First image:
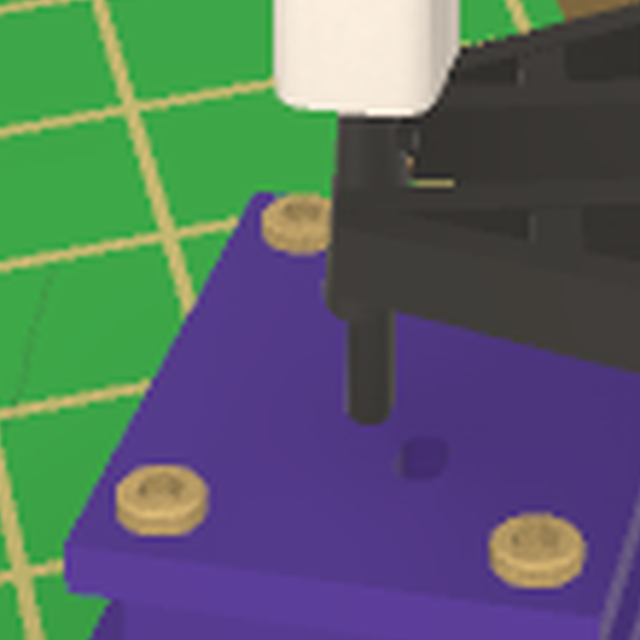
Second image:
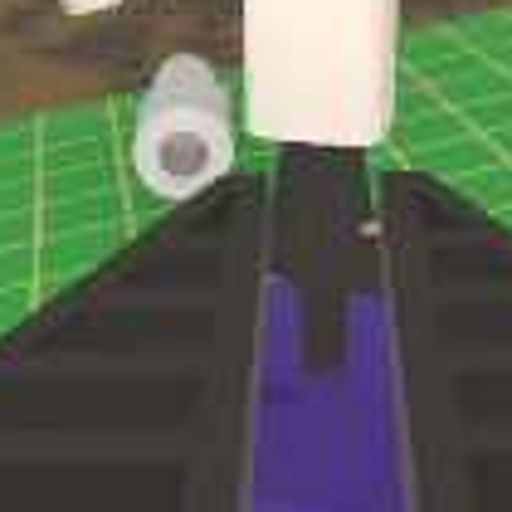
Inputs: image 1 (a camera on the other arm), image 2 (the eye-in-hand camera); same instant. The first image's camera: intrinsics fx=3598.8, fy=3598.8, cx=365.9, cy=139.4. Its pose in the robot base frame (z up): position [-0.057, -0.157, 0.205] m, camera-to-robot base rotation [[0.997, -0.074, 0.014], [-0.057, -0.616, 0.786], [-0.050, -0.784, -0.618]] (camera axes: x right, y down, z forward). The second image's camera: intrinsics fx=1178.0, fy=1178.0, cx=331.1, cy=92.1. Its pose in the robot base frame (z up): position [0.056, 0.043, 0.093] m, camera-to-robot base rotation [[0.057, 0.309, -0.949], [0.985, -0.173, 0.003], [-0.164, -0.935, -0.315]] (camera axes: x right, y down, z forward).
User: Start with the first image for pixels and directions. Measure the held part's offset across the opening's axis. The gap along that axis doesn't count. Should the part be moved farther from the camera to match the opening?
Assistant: No
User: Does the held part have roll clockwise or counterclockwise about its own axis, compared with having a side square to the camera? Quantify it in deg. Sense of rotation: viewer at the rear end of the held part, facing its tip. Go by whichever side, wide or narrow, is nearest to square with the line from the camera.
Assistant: Can't tell exactly from this view: probably between 27° clockwise and 6° counterclockwise. A closer look or another angle would help.
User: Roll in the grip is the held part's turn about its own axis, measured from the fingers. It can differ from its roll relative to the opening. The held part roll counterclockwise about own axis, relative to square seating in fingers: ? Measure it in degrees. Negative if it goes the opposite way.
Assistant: -14
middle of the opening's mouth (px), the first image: (422, 458)
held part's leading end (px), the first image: (372, 406)
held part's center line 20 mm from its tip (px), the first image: (369, 167)
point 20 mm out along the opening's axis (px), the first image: (421, 218)
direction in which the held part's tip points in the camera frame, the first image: [0.01, 0.88, 0.48]
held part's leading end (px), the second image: (323, 364)
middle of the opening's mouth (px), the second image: (275, 394)
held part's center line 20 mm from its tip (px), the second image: (322, 193)
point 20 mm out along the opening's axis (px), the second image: (270, 221)
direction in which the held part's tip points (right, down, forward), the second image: [0.00, 0.93, 0.36]
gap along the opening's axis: 1.2 mm
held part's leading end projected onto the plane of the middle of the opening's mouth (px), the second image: (323, 373)
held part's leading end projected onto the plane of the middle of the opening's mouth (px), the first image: (372, 420)
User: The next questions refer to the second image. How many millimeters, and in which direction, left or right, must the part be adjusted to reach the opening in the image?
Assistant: 5.1 mm, left
